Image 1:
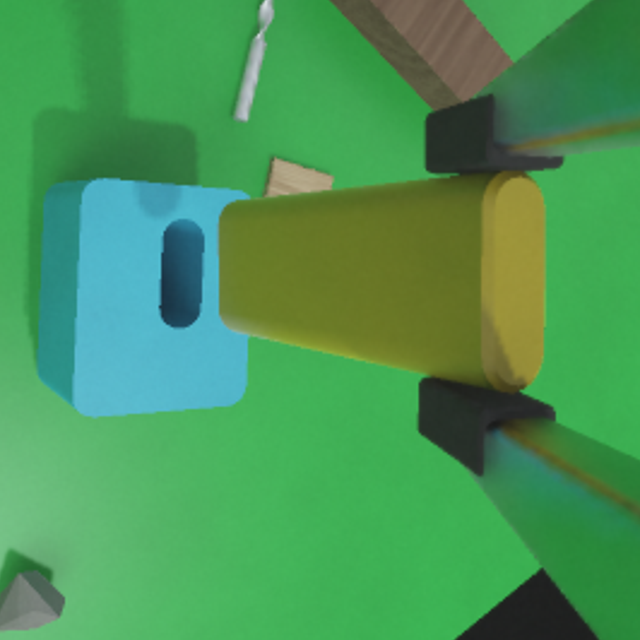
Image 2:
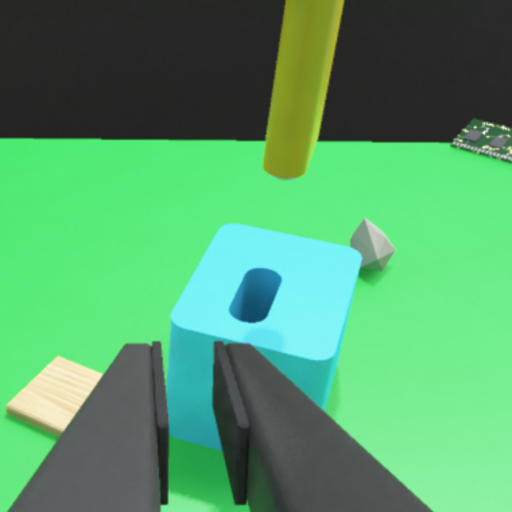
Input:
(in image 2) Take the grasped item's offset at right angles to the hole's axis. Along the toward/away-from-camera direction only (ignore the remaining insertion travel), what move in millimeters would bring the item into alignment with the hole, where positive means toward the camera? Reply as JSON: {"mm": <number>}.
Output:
{"mm": -6}
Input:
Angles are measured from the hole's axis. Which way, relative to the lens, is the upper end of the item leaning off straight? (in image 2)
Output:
Toward the lens
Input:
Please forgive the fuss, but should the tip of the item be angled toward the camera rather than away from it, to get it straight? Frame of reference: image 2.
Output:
Yes
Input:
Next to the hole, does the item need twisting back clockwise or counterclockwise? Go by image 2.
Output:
clockwise
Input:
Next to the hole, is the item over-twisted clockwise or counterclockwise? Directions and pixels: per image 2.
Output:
counterclockwise
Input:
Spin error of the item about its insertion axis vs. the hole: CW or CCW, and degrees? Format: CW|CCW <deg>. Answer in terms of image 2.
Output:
CCW 2
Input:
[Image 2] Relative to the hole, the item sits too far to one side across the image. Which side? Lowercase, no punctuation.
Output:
right
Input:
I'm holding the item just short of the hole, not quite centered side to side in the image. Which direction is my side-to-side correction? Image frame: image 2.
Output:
Leftward.
